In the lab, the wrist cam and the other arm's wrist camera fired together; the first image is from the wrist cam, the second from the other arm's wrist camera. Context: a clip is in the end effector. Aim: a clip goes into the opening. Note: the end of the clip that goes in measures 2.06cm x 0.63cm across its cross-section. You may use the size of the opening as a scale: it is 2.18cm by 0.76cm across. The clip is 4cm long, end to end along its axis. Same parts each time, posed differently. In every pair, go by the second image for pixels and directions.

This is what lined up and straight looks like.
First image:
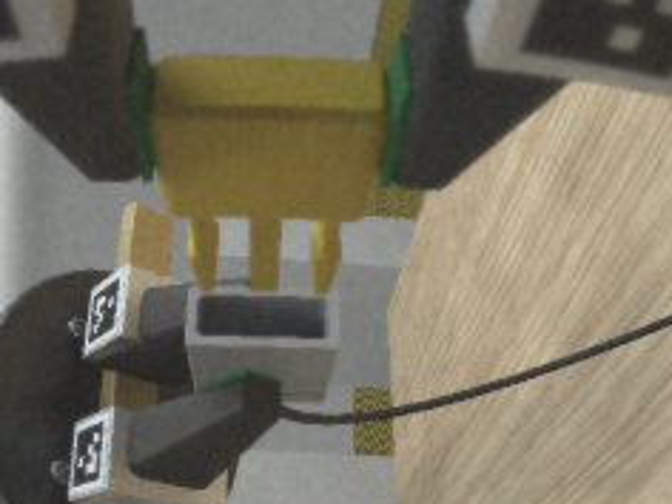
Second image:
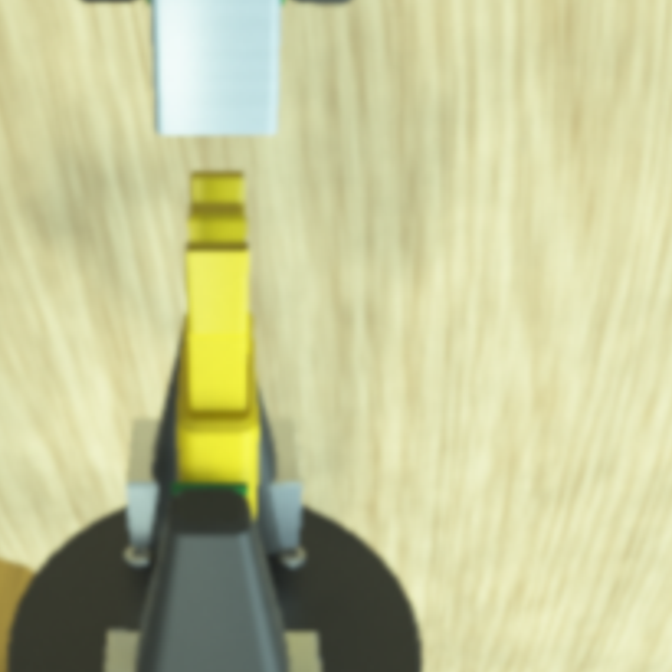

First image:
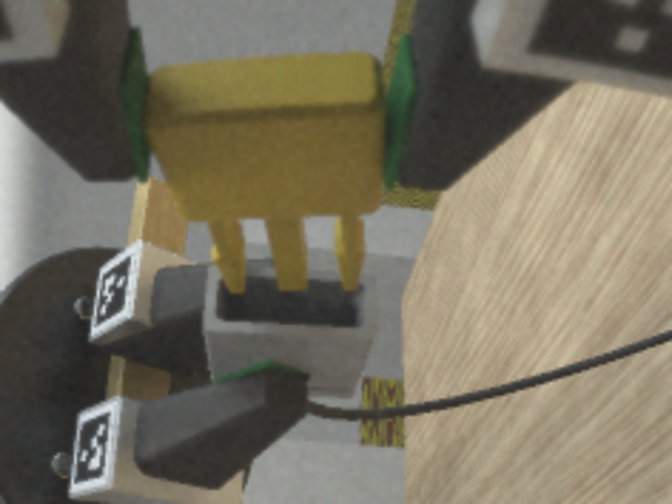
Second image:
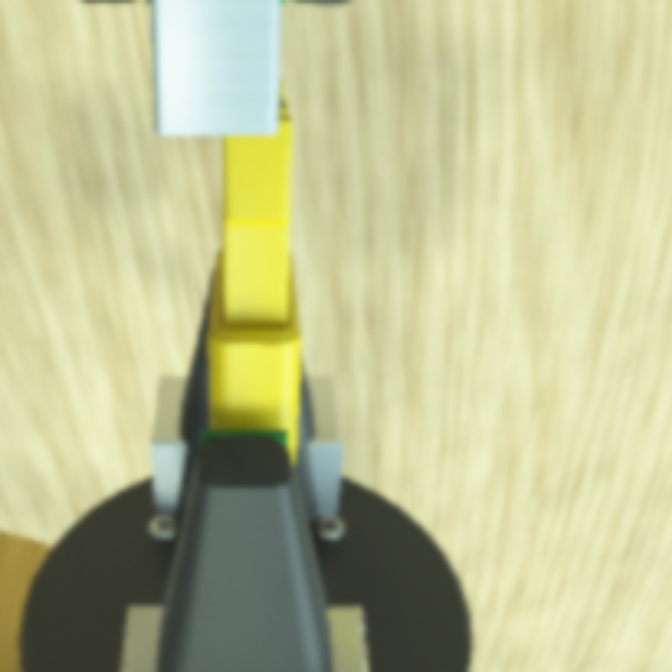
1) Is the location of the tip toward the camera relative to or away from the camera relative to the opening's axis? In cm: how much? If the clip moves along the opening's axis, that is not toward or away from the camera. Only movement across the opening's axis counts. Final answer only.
away, 0.03 cm

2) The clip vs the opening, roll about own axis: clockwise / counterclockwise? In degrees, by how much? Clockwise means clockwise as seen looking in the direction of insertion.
counterclockwise, 2°

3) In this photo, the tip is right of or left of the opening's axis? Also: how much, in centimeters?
right, 0.40 cm

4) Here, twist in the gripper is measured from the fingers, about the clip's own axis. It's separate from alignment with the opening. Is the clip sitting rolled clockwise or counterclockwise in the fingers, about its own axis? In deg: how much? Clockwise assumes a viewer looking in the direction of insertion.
0°
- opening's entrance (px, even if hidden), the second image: (216, 86)
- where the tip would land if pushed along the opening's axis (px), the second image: (256, 85)
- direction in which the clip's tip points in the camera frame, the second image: [-0.01, -0.90, -0.43]

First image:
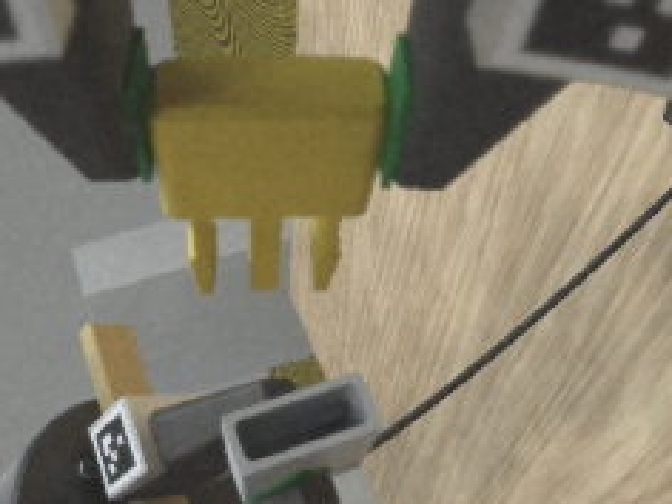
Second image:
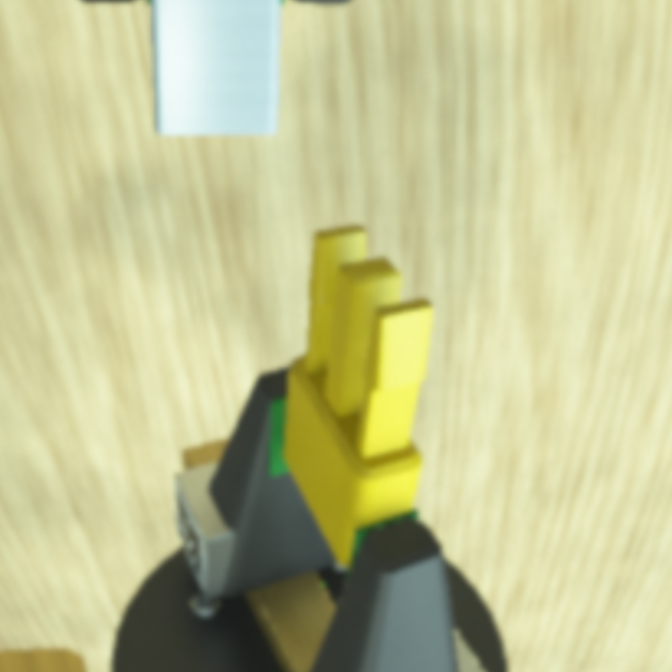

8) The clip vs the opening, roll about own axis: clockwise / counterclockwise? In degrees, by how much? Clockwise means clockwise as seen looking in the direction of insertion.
clockwise, 18°

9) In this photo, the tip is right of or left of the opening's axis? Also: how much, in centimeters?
right, 1.72 cm

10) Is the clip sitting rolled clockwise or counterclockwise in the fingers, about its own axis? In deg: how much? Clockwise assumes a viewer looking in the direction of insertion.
counterclockwise, 3°
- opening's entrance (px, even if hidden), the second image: (216, 86)
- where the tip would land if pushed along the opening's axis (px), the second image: (387, 91)
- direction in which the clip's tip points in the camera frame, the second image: [0.00, -0.83, -0.56]

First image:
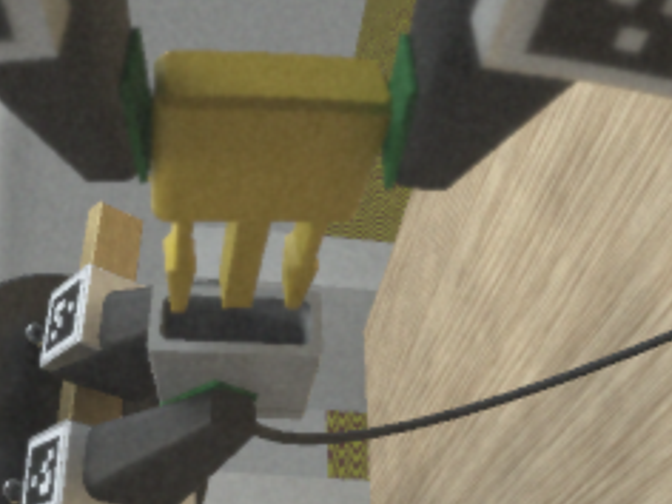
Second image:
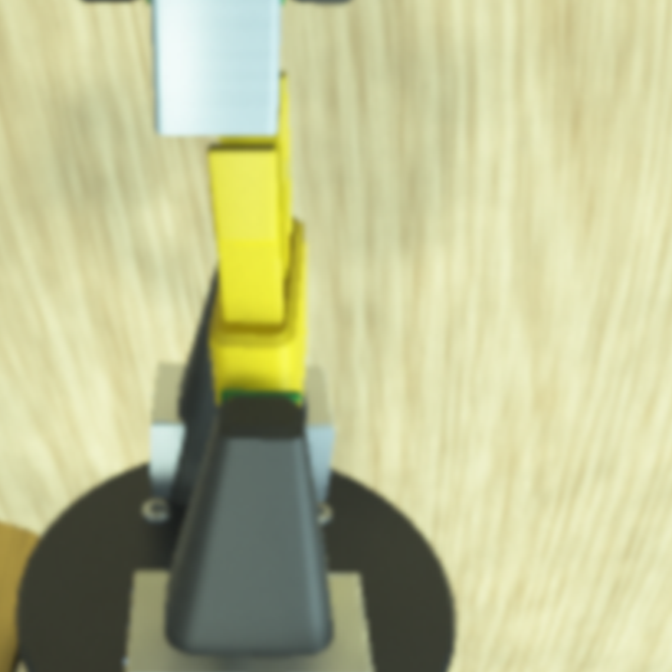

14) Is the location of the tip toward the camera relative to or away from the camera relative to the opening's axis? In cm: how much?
toward, 0.03 cm

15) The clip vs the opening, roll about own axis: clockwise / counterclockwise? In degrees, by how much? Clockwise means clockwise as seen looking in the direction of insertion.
counterclockwise, 7°

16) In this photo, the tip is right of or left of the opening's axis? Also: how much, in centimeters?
right, 0.34 cm

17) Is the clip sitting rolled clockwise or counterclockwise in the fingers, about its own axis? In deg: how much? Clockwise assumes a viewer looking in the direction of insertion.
counterclockwise, 8°
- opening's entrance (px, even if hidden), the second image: (216, 86)
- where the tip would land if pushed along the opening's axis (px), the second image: (250, 87)
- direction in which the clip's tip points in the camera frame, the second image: [-0.08, -0.78, -0.62]
